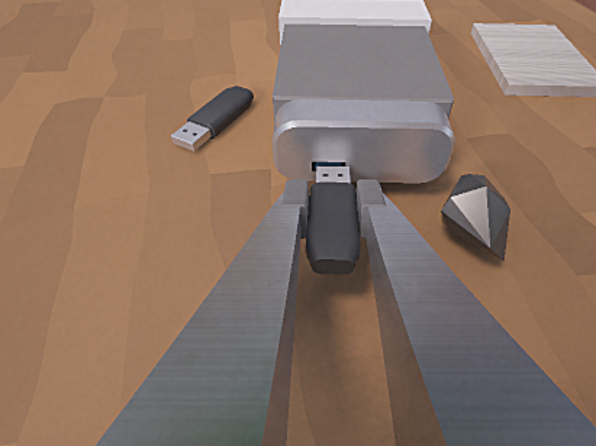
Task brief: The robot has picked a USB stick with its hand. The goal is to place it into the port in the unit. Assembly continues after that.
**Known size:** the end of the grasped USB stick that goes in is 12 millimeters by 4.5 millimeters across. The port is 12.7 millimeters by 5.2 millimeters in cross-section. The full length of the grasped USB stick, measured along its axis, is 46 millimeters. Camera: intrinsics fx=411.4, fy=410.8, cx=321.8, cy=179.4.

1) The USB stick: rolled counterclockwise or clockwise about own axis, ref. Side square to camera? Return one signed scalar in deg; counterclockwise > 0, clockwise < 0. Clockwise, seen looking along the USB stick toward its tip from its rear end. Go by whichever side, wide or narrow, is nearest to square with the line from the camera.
-1
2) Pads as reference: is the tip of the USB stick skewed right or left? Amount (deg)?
right, 1°
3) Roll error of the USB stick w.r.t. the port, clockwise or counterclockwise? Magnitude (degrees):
counterclockwise, 1°
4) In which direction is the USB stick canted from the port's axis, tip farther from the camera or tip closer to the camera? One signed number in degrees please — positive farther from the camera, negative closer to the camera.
8
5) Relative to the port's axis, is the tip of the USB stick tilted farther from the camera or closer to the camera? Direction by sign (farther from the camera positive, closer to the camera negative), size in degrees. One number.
8
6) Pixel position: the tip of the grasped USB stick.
(332, 171)
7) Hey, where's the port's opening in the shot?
(328, 167)
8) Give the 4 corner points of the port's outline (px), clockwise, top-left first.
(311, 161), (346, 162), (345, 172), (311, 171)
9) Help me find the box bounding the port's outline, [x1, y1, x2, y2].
[311, 161, 346, 172]
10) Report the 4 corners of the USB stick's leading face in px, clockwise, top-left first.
(316, 165), (349, 166), (348, 176), (316, 175)
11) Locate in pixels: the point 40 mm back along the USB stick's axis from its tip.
(332, 250)
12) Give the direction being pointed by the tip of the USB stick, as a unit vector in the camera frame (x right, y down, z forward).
[0.02, -0.60, 0.80]
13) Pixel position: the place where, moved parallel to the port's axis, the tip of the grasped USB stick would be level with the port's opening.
(332, 168)
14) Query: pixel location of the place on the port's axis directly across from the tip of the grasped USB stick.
(328, 169)
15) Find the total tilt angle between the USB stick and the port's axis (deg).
8°
